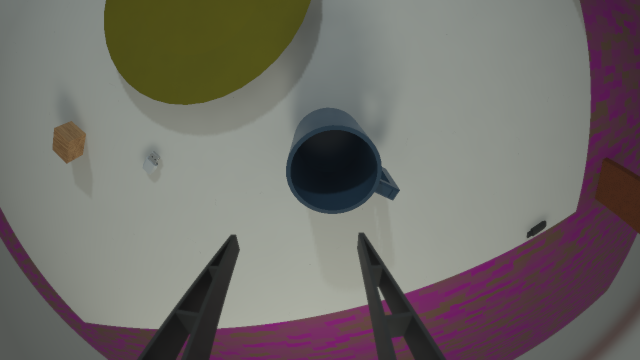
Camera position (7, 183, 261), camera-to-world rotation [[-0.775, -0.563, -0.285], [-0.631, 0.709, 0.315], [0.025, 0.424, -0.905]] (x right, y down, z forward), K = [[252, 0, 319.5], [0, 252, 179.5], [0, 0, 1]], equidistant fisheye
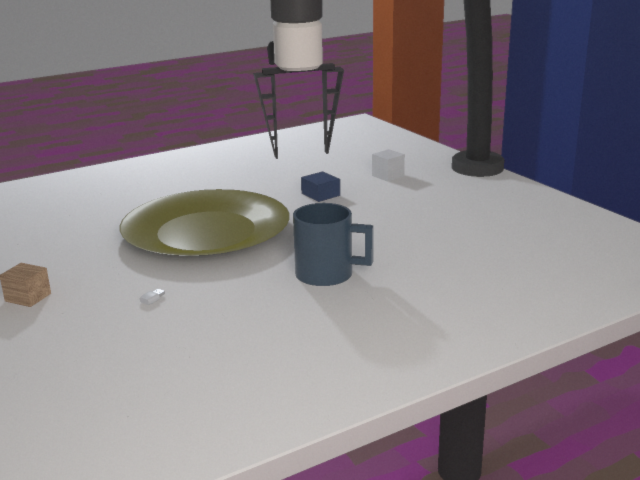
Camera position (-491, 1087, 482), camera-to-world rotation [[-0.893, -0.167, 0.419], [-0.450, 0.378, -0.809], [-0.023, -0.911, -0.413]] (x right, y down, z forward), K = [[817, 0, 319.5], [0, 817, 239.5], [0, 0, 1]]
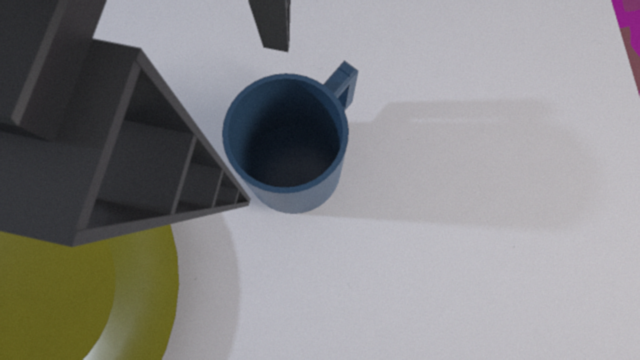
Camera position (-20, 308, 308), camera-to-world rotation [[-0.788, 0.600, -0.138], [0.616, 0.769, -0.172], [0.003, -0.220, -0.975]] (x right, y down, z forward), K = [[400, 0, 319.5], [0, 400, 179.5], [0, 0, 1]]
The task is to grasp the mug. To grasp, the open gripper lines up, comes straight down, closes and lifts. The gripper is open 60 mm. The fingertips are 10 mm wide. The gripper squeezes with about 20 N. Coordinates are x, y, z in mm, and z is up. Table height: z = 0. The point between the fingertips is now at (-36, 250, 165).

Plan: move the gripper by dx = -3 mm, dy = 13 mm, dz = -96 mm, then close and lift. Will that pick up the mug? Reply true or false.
true
